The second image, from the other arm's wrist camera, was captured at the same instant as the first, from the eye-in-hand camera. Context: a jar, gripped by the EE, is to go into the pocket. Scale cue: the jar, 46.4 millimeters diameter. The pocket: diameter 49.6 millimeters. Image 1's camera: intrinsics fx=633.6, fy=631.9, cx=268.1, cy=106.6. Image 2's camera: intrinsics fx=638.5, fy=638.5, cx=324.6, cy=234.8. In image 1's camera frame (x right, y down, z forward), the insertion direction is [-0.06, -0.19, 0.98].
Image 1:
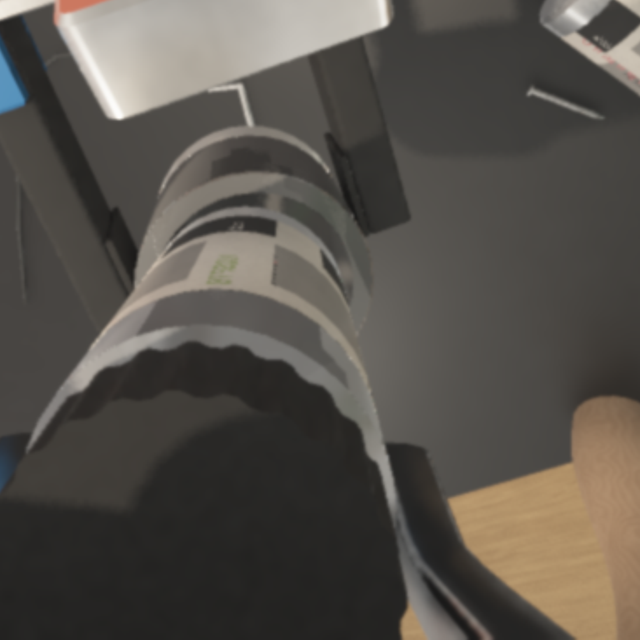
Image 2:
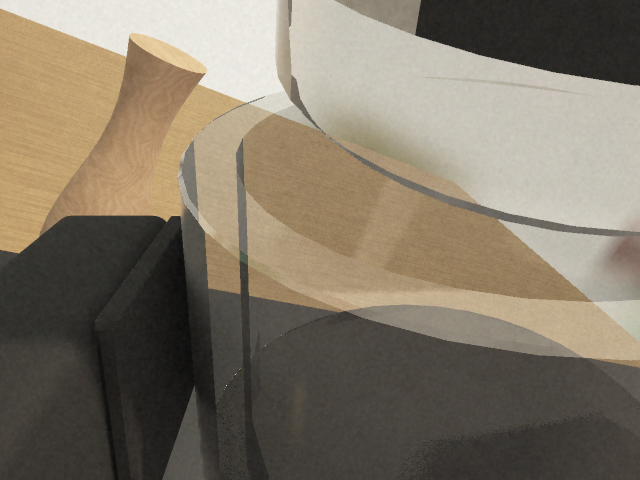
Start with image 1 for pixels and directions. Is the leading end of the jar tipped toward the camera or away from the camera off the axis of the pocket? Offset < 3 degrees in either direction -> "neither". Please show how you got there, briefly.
If it were straight, the jar would be seen about 28° from end-on
It's seen about 20° from end-on
Its rear end leans 28 - 20 = 8° toward the camera, so its leading end points away from the camera
Answer: Away
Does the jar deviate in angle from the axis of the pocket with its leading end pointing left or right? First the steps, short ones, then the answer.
Leading end at [247, 300]
50 mm back along its center line: [226, 407]
If it were straight, that would be at [256, 450]
The difference has a component of 26.7 px left
At about 6.19 px/mm, that's 26.7 / 6.19 = 4.3 mm
Its rear end leans asin(4.3 / 50) = 5° that way, so its leading end points right
Answer: Right
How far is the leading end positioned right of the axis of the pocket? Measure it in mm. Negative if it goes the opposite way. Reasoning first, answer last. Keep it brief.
Leading end at [247, 300], pocket at [255, 286]
Gap along the axis ≈ 6.7 mm
Pushed straight in, it lands at [246, 287]
Its miss has a component of 8.7 px left
Scale that way ≈ 3.99 px/mm
Offset = 8.7 / 3.99 = 2.2 mm
Answer: -2.2
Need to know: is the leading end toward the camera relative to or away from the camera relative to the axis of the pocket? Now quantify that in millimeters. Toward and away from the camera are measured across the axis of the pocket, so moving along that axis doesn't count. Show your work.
Image 1: leading end at [247, 300], pocket at [255, 286]
Image 2: leading end at [525, 92], pocket at [489, 157]
Let g be the gap along the axis, d the offset away from image 1's camera, and s the offset to the right in image 1
s ≈ -2.2 mm
In image 1 it looks 3.0 mm out along the axis: 0.45 g + 0.89 d + 0.01 s = 3.0
In image 2 it looks 6.3 mm out along the axis: 0.94 g + 0.35 d - 0.01 s = 6.3
Solving: g = 6.7 mm, d = 0.0 mm
Answer: 0.0 mm
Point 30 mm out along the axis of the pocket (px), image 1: [261, 355]
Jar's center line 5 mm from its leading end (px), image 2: [540, 40]
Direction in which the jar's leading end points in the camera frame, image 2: [-0.08, 0.78, 0.62]
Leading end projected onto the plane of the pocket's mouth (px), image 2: [512, 159]
